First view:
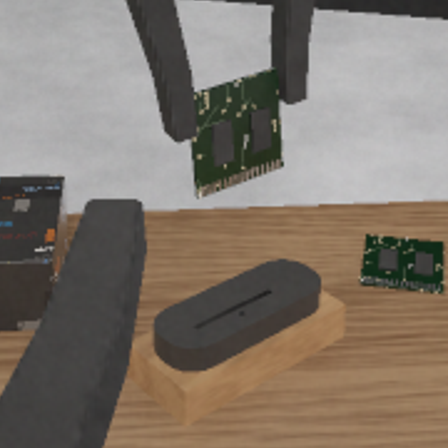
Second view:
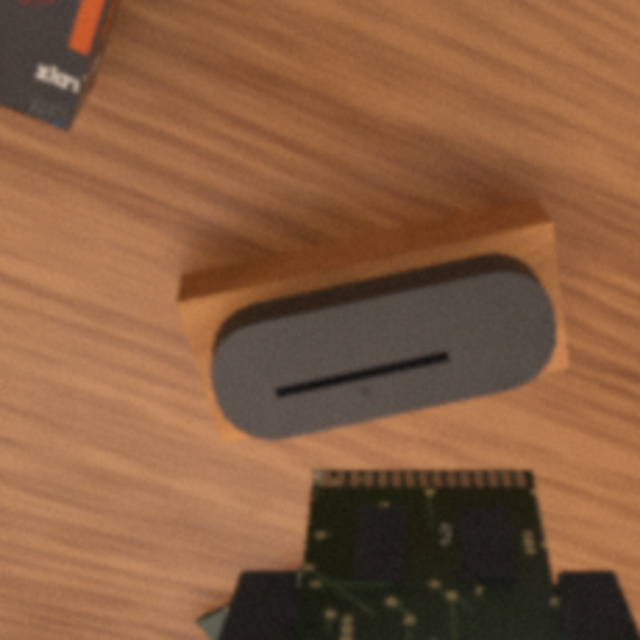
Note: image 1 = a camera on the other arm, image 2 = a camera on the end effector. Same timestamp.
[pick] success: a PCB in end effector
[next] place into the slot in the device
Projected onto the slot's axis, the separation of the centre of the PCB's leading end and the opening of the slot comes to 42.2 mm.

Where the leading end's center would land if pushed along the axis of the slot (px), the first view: (238,294)
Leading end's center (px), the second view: (422,473)
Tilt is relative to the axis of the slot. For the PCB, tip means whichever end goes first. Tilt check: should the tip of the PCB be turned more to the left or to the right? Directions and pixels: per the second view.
left
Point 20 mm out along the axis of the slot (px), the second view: (372,432)
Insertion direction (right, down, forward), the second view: [-0.11, -0.50, 0.86]
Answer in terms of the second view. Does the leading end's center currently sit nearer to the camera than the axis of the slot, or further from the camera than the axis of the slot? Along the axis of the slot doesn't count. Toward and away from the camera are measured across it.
Nearer
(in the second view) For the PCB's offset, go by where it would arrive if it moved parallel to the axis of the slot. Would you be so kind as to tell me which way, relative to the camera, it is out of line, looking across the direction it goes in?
Toward the camera
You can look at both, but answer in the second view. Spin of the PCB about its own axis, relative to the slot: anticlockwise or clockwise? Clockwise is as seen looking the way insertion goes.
Clockwise
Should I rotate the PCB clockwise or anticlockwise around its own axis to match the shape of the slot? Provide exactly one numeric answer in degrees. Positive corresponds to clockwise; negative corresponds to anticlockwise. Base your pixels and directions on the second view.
-10.3
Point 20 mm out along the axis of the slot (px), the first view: (235,255)
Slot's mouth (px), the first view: (234,308)
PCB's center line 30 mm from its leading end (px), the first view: (234,99)
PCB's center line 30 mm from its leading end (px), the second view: (428,618)
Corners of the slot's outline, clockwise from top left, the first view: (193,326), (268,289), (272,292), (197,329)
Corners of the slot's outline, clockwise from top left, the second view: (274,388), (448,351), (449,361), (277,398)
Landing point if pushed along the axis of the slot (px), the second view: (392,341)
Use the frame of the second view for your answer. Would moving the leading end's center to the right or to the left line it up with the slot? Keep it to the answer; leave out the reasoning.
Left
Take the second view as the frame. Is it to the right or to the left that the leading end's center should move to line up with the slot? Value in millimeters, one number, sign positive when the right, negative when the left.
-7
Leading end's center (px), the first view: (240,182)
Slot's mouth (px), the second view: (362,374)
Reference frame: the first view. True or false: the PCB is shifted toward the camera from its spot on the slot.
False
